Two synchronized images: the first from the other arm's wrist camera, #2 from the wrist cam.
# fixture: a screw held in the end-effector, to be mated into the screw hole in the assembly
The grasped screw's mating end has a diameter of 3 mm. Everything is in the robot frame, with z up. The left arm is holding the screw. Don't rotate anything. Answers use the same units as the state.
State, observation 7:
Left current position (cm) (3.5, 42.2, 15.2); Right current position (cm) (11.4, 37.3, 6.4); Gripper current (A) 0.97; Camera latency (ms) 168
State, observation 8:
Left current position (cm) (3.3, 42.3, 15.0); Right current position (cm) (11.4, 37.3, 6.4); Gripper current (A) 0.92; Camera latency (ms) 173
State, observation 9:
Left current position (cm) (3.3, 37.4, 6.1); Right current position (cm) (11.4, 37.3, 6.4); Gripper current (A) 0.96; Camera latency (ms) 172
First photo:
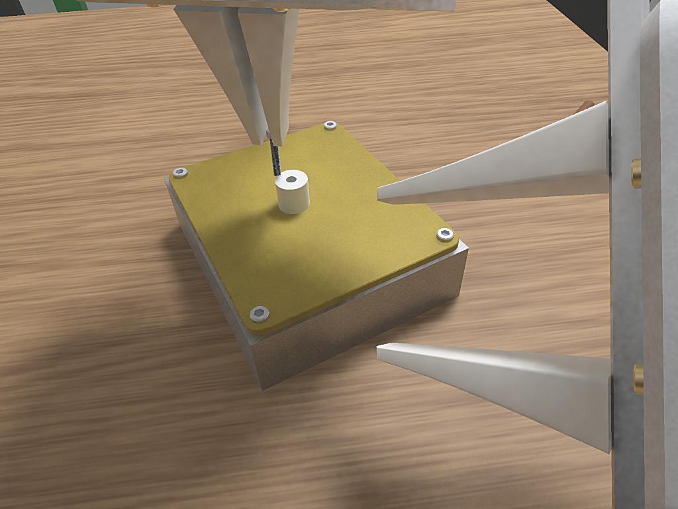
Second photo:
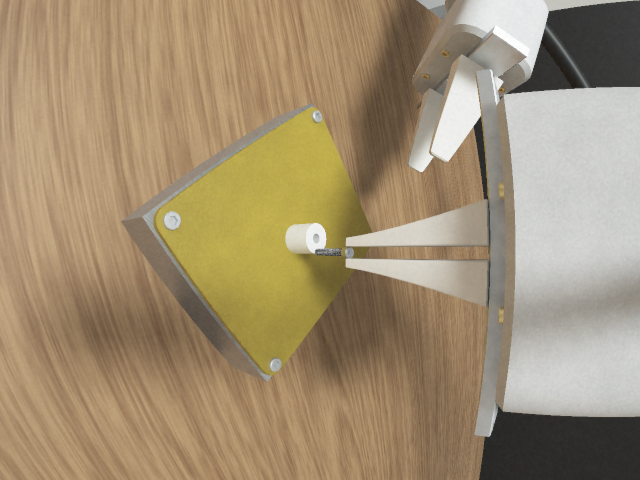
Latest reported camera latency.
172 ms
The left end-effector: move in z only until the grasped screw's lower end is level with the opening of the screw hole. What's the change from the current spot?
(0.0, 0.0, -0.1)
